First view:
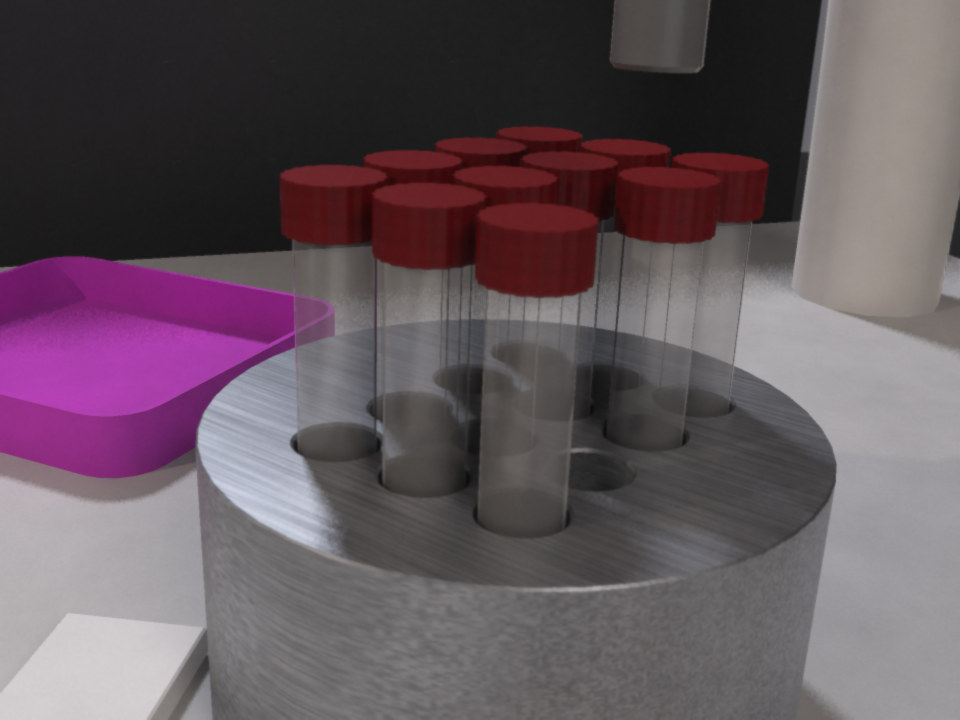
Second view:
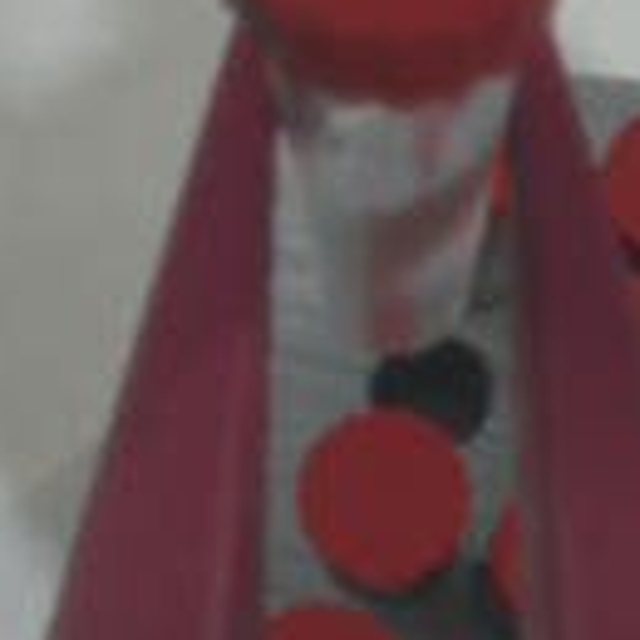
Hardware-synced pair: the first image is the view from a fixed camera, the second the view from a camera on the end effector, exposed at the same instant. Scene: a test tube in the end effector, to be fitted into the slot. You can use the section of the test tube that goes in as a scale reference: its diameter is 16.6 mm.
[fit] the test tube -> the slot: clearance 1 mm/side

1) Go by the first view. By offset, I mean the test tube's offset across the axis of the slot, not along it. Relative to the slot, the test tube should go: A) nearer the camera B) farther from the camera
A
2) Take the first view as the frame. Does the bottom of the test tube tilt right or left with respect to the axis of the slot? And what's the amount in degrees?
0.4° left
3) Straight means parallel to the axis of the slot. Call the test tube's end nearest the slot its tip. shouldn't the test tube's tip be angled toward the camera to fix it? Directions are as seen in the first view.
no
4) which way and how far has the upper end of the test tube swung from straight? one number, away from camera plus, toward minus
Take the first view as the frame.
+2.0°
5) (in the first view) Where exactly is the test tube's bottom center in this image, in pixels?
[655, 69]
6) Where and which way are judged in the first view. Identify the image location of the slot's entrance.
[588, 468]
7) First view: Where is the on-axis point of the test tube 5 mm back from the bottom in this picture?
[658, 40]
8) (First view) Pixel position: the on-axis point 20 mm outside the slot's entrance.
[595, 378]
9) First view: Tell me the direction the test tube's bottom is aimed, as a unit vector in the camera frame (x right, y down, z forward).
[-0.05, 0.94, 0.33]
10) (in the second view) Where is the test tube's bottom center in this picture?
[391, 280]
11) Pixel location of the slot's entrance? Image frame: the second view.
[432, 392]
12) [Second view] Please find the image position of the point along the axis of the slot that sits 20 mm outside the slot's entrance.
[435, 366]
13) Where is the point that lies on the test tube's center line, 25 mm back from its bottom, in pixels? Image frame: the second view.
[391, 223]
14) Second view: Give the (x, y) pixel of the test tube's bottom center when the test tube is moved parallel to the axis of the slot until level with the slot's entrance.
[391, 410]
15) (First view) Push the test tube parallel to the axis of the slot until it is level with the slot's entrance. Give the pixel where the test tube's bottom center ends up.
[620, 468]
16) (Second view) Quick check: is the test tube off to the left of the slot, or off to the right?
It's off to the left.
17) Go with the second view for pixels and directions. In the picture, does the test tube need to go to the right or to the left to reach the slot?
It needs to go to the right.
